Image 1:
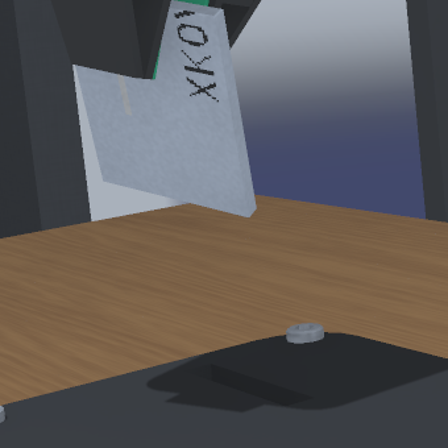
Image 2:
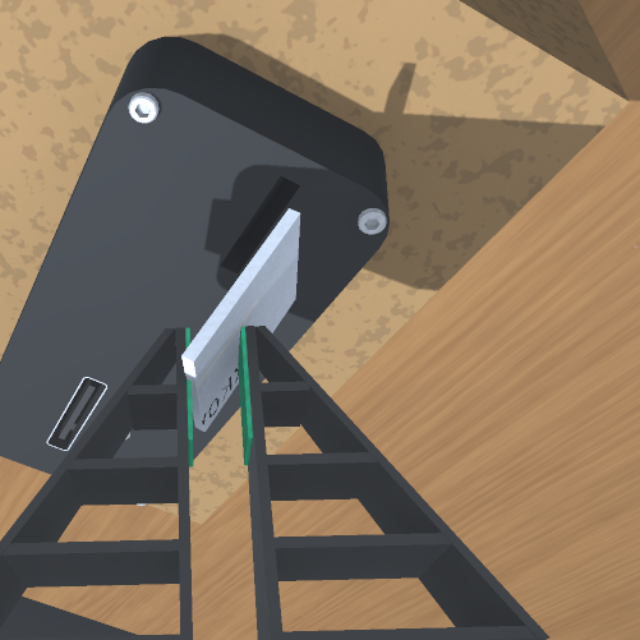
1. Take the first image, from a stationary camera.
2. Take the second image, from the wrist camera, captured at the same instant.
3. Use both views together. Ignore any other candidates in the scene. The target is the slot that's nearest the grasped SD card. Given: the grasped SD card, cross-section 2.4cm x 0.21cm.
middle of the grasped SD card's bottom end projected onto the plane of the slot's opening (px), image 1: [197, 364]
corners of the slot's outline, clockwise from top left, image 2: [280, 175], [300, 185], [237, 273], [219, 265]
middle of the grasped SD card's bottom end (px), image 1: [178, 195]
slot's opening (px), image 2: [258, 227]
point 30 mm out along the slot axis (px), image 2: [246, 328]
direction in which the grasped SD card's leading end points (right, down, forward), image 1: [0.12, 0.80, 0.60]
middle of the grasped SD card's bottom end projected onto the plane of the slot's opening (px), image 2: [298, 177]
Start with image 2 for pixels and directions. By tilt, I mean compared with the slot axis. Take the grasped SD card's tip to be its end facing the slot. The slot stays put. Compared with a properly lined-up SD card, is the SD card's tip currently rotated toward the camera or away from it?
The tip is rotated 15° toward the camera.
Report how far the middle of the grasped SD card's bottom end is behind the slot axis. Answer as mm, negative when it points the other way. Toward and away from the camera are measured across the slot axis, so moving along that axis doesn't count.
-12.8
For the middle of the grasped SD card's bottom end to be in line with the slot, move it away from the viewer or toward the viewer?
away
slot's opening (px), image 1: [245, 383]
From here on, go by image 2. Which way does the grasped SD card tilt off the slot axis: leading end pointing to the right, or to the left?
right
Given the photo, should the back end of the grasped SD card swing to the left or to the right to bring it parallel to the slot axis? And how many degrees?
right, 26°
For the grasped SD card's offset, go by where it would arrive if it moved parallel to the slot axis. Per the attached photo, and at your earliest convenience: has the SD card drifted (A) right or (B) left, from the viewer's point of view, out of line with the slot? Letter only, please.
A
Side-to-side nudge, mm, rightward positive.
-7.1 mm
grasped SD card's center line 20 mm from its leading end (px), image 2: [233, 341]
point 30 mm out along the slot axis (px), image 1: [221, 160]
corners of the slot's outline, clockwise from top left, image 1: [182, 370], [210, 363], [315, 397], [285, 406]
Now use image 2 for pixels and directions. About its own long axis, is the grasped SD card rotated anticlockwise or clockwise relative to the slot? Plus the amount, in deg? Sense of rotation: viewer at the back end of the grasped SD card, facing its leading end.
anticlockwise, 25°
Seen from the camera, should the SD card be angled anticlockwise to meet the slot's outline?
No
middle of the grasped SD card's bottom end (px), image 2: [293, 256]
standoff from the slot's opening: 24.2 mm
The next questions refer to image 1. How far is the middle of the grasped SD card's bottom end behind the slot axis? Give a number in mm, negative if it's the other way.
+13.2
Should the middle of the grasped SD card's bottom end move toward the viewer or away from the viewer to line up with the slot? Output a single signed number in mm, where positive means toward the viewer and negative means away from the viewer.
+13.2
